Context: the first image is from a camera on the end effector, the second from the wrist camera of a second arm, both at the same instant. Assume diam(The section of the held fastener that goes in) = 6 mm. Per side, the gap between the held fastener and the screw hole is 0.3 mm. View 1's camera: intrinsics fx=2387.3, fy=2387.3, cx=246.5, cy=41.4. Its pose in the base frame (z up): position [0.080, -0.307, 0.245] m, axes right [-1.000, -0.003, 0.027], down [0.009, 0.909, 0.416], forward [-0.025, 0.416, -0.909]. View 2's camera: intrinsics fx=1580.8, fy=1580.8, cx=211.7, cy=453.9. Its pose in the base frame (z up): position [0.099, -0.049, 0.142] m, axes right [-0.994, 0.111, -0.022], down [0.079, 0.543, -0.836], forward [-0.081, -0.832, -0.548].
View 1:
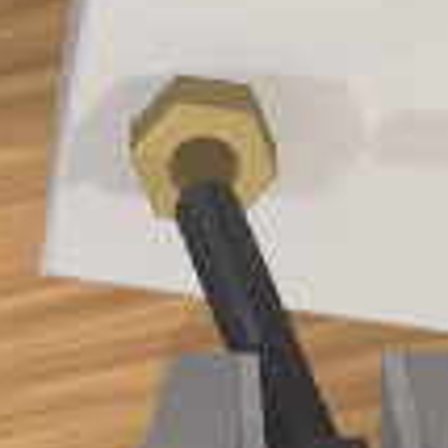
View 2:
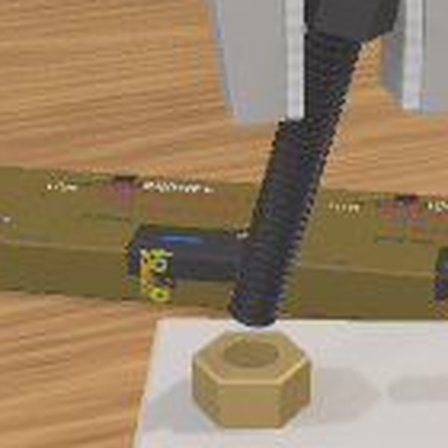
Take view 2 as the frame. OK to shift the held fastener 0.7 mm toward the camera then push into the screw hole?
No. That move goes the wrong way. Tilt the held fastener's tail end 14 deg left and 7 deg away from the camera, pivoting on its tip. Move the held fastener 0.7 mm away from the camera. Then slide it straight in.
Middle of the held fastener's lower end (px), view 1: (204, 204)
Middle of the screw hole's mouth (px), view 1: (204, 167)
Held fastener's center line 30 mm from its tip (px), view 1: (295, 427)
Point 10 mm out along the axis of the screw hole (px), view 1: (205, 220)
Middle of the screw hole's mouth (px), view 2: (251, 354)
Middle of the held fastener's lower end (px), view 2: (251, 313)
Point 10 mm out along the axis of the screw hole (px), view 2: (250, 276)
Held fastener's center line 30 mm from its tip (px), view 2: (322, 75)
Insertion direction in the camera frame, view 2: [0.02, 0.84, 0.55]
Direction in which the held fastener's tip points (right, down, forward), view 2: [-0.22, 0.74, 0.63]
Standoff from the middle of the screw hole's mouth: 5.7 mm
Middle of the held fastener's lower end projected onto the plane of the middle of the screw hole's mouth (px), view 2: (251, 357)
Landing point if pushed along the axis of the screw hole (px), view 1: (204, 174)
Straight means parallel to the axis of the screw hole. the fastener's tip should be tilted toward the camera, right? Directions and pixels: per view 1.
no
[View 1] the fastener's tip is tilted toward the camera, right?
yes
